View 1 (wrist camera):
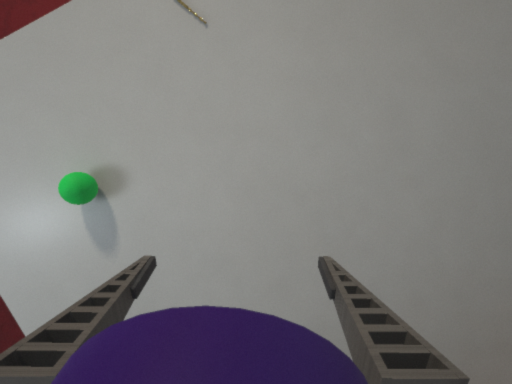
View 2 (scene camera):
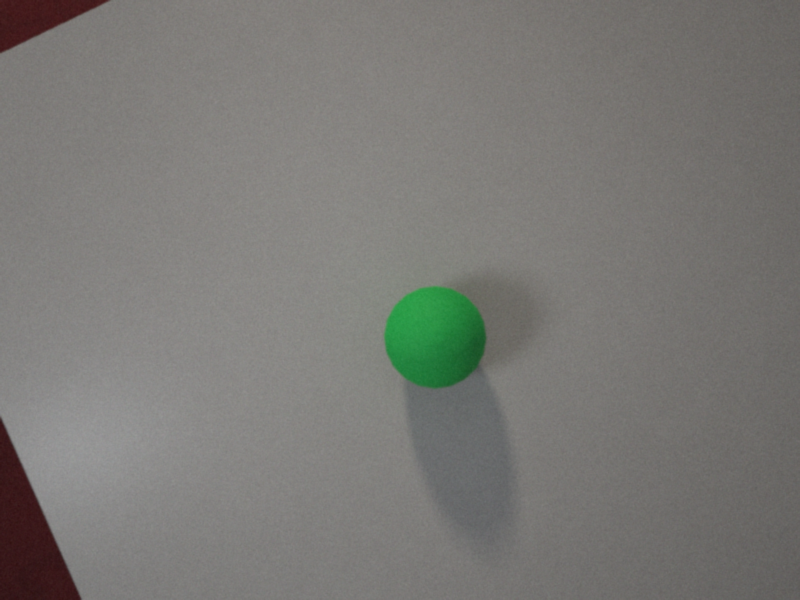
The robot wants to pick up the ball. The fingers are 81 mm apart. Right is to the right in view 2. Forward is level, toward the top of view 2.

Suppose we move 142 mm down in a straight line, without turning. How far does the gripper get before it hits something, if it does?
All the way
